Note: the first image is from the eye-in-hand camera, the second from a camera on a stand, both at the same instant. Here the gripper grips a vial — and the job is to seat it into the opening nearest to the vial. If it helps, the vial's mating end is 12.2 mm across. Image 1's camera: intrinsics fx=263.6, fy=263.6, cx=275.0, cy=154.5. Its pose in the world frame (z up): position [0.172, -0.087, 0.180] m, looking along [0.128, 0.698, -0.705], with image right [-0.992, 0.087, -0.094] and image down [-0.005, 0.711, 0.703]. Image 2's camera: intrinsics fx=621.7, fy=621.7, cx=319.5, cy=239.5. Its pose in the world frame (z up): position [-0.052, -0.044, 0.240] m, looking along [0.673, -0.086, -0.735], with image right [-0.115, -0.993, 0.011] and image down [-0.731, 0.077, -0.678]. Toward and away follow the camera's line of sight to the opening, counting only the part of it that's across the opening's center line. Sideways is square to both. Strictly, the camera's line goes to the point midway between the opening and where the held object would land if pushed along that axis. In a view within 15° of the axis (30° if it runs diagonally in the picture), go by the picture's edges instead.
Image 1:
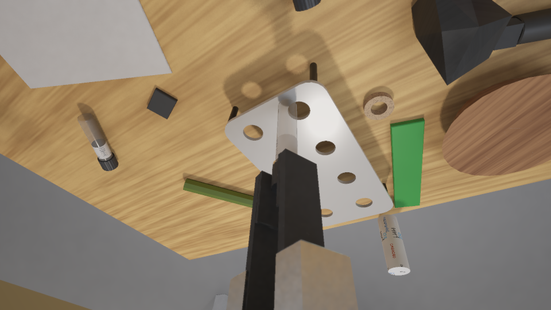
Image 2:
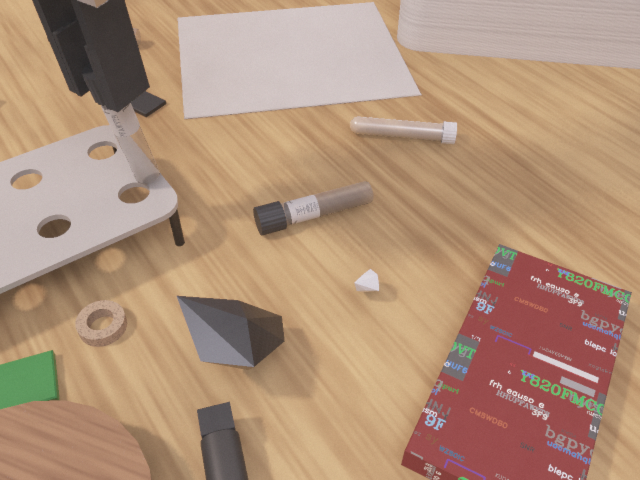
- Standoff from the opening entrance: 3.5 mm
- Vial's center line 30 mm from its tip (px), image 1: (286, 139)
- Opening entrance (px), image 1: (299, 110)
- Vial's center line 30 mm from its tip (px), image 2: (127, 129)
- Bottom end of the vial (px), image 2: (148, 176)
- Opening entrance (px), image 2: (133, 192)
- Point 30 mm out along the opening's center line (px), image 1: (297, 140)
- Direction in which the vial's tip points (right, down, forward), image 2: [0.11, 0.63, 0.77]
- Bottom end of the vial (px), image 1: (287, 105)

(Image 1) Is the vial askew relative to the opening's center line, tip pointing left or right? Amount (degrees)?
Left, 3°

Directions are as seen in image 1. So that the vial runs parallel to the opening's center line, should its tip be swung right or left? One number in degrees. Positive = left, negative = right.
-3
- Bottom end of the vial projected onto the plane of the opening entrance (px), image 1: (287, 102)
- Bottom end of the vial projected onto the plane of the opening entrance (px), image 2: (149, 181)

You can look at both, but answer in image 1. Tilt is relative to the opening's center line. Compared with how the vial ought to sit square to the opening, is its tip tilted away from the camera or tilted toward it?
Toward it

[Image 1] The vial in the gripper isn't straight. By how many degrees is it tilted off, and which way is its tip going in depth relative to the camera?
7°, tip toward the camera

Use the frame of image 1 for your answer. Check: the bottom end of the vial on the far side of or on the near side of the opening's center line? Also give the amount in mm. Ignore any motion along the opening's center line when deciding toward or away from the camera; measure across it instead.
Near side, 6.3 mm

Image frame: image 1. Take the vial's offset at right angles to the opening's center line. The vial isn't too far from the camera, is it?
No, it isn't.
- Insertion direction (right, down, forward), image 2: [-0.01, 0.68, 0.74]
